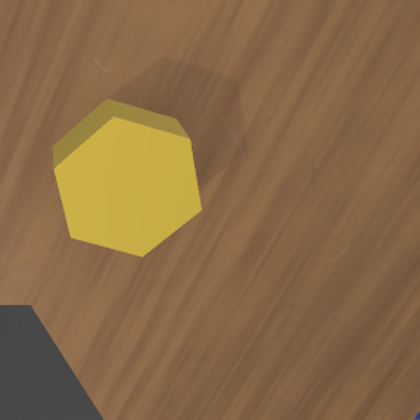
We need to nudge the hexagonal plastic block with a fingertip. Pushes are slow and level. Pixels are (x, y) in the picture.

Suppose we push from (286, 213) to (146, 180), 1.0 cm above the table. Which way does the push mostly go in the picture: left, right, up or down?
left

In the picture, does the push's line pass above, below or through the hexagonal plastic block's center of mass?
Through it

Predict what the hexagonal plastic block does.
It slides along with almost no turn.
